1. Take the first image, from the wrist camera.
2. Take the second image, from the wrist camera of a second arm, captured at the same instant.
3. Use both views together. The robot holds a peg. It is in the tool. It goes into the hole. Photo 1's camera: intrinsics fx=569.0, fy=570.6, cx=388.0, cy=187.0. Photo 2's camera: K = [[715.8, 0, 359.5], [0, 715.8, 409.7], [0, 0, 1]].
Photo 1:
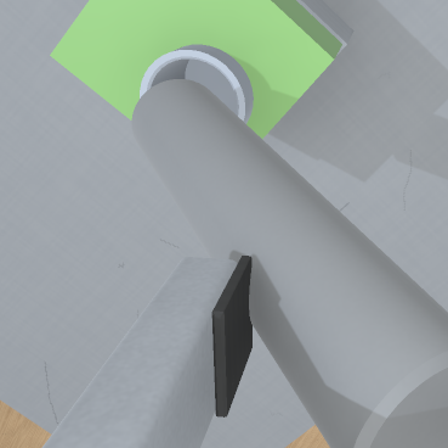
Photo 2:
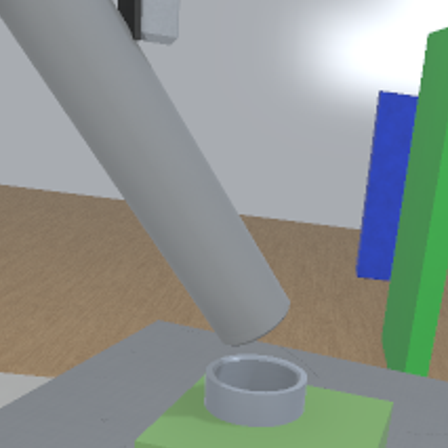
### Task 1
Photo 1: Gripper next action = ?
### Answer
Swing the peg's rear end 34° left and 7° up in the image, pivoting on its tip. Move the peg 0.9 mm left and 0.9 mm up in the image. Then slide it straight in.
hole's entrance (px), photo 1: [192, 103]
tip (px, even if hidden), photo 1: [177, 120]
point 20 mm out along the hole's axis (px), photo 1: [168, 120]
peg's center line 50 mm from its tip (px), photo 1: [245, 201]
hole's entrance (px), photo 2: [257, 373]
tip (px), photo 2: [256, 323]
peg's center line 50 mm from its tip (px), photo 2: [162, 174]
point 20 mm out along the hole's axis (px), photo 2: [261, 312]
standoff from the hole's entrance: 16.3 mm
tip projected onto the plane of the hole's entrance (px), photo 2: [253, 372]
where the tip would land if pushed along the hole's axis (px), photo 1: [196, 106]
